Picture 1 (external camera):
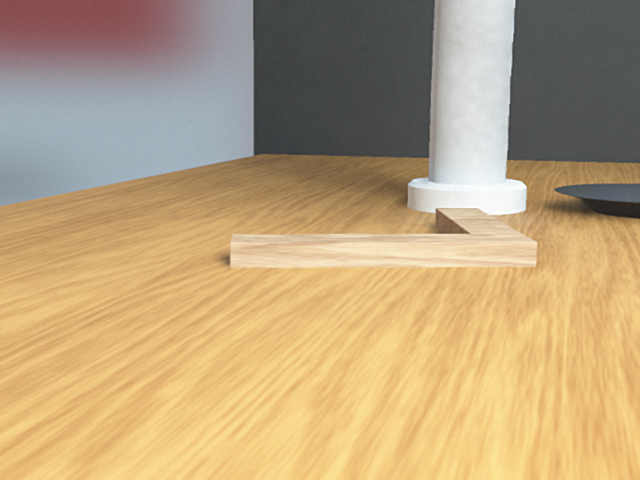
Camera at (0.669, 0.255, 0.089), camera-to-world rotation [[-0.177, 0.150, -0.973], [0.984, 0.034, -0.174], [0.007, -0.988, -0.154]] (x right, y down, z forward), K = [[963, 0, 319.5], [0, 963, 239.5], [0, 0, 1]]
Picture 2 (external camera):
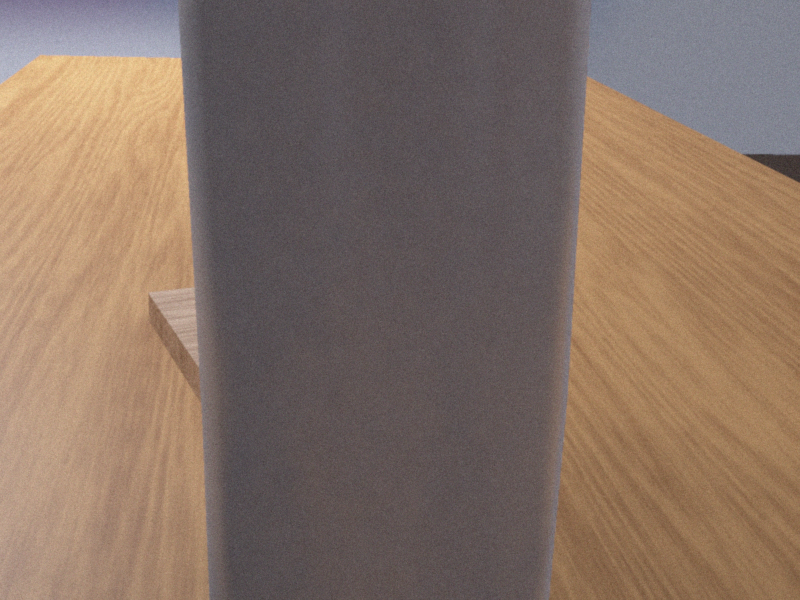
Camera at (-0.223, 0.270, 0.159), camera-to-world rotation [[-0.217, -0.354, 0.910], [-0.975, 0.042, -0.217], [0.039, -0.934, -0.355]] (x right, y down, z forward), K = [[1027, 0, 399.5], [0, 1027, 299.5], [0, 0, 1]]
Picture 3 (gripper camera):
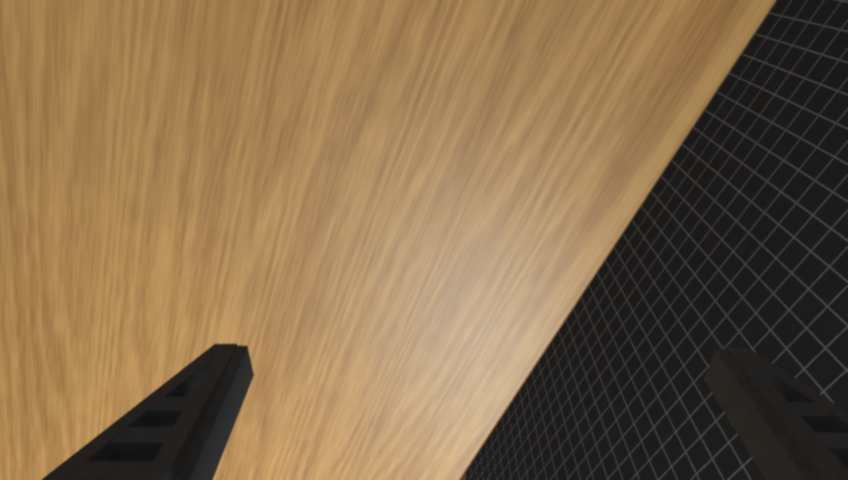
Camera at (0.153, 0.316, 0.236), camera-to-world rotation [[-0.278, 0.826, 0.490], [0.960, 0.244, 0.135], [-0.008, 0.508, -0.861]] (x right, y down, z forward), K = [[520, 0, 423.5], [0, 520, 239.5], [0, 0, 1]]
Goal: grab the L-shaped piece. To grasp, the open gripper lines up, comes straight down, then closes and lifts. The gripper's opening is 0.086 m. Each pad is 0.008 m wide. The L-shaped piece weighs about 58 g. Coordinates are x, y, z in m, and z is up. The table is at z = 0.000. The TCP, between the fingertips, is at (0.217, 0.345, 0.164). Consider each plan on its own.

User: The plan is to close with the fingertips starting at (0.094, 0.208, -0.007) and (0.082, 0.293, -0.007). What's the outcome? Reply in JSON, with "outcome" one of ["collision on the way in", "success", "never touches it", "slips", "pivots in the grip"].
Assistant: {"outcome": "collision on the way in"}

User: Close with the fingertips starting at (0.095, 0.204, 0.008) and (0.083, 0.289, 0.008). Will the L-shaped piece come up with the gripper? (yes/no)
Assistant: yes

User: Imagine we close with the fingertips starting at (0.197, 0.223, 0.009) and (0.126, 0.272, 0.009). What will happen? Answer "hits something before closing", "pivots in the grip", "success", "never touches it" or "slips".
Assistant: slips

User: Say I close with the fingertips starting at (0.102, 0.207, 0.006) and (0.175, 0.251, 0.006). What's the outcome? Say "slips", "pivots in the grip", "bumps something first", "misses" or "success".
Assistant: bumps something first

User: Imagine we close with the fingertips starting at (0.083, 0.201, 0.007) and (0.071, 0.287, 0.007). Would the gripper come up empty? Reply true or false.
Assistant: false
